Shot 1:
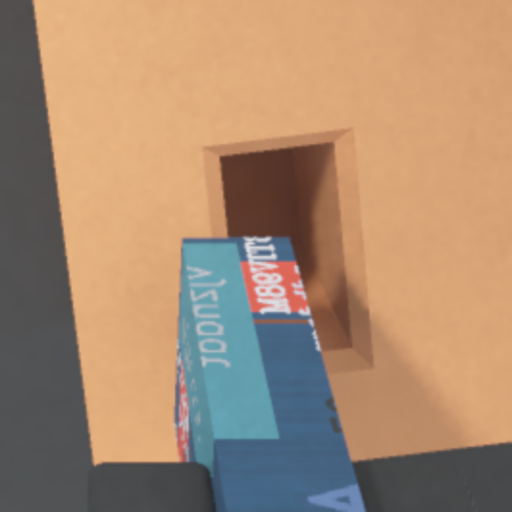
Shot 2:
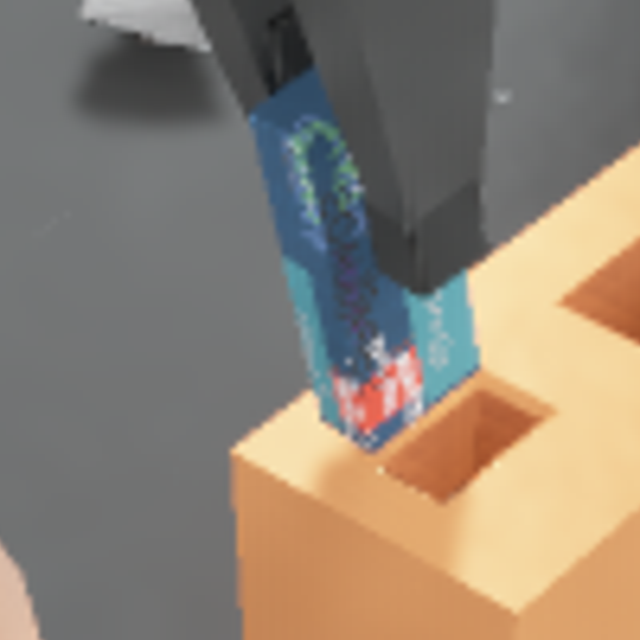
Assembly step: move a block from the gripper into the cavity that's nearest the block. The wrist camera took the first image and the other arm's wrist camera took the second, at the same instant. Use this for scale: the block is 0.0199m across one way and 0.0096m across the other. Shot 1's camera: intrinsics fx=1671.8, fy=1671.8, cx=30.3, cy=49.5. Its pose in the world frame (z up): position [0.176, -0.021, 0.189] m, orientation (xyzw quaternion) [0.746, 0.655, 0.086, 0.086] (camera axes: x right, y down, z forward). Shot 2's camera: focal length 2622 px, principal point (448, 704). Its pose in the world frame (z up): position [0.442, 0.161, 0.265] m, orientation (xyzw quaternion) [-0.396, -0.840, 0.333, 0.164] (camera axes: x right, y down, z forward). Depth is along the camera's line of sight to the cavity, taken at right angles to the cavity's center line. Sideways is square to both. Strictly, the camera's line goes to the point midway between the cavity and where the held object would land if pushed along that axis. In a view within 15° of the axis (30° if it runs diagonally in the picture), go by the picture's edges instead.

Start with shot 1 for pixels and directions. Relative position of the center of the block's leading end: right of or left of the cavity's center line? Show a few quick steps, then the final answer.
Tip at (230, 331), cavity at (289, 259)
Gap along the axis ≈ 5.5 mm
Pushed straight in, it lands at (222, 307)
Its miss has a component of 79.9 px left
Scale that way ≈ 10.55 px/mm
Offset = 79.9 / 10.55 = 7.6 mm
Answer: Left

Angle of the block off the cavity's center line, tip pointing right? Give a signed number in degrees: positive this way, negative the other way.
4

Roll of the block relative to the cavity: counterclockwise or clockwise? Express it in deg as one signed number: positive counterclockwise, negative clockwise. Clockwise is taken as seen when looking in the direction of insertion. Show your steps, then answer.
Across its tip, its midline runs from (177, 331) to (282, 331)
Matched to the cavity, that would run from (177, 336) to (282, 325)
So it's rolled about 7° clockwise
Answer: -7

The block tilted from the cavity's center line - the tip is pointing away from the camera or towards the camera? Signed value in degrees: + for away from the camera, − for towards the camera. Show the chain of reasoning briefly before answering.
If it were straight, the block would be seen about 25° from end-on
It's seen about 34° from end-on
Its tail end leans 34 - 25 = 9° away from the camera, so its tip points towards the camera
Answer: -9

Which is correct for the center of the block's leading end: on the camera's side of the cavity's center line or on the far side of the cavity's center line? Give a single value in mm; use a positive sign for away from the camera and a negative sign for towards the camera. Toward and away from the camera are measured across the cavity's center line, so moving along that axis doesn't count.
2.2

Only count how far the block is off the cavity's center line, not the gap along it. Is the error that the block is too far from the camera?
Yes

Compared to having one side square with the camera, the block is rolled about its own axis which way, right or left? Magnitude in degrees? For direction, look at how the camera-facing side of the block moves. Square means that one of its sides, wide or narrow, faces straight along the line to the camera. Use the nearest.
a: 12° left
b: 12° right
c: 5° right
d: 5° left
b
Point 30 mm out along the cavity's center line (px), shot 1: (353, 401)
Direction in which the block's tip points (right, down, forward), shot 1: [0.00, -0.41, 0.91]
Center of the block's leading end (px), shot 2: (402, 394)
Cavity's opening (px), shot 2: (461, 433)
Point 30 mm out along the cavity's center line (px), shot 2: (465, 246)
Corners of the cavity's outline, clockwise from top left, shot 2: (377, 456), (479, 377), (543, 411), (442, 493)
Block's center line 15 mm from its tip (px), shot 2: (385, 311)
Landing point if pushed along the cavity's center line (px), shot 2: (402, 427)

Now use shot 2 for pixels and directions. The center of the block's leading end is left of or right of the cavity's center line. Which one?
Left

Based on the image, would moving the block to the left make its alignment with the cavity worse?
Yes
